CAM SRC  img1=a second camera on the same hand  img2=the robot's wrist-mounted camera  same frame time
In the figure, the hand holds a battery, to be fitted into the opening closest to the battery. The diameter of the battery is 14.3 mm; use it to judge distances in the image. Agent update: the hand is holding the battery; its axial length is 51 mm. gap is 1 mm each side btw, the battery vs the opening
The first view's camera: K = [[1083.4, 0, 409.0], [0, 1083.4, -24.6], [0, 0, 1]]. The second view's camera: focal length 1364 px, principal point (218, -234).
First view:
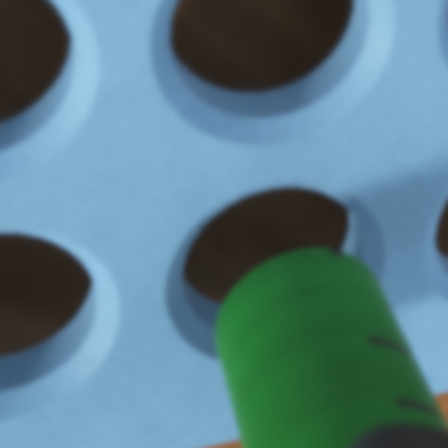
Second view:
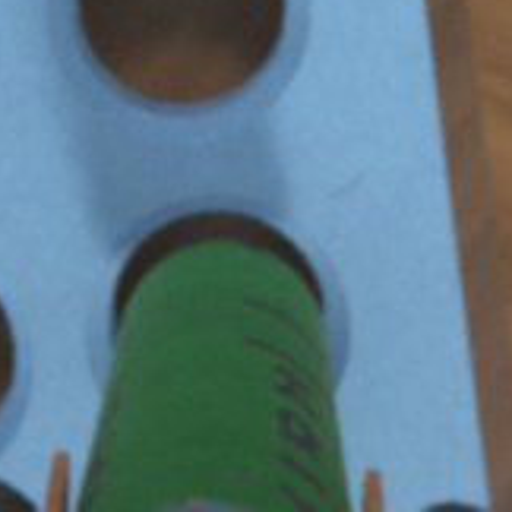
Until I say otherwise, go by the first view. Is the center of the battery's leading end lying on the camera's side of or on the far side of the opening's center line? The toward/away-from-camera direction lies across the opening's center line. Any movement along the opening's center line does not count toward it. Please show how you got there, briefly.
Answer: The first view: leading end at (299, 316), opening at (278, 276)
The second view: leading end at (222, 344), opening at (217, 329)
Let g be the gap along the axis, d the offset away from the first view's camera, and s the offset to the right in the first view
s ≈ 0.5 mm
In the first view it looks 3.7 mm out along the axis: 0.65 g + 0.76 d = 3.7
In the second view it looks 0.4 mm across the axis (right is positive): 0.9 d - 0.43 s = 0.4
Solving: g = 4.9 mm, d = 0.7 mm
Final answer: Far side
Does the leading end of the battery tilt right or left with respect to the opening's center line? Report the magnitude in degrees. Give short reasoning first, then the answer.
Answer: Leading end at (299, 316)
10 mm back along its center line: (331, 403)
If it were straight, that would be at (330, 403)
The difference has a component of 1.1 px right
At about 13.49 px/mm, that's 1.1 / 13.49 = 0.1 mm
Its tail end leans asin(0.1 / 10) = 1° that way, so its leading end points left
Final answer: 1° left
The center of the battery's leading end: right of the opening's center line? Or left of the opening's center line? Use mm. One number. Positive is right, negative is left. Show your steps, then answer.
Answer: Leading end at (299, 316), opening at (278, 276)
Gap along the axis ≈ 4.8 mm
Pushed straight in, it lands at (286, 280)
Its miss has a component of 6.0 px right
Scale that way ≈ 11.71 px/mm
Offset = 6.0 / 11.71 = 0.5 mm
Final answer: 0.5
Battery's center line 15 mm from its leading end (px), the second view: (218, 443)
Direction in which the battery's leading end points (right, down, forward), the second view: [0.02, 0.04, 1.00]
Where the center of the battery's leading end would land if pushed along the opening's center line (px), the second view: (223, 318)
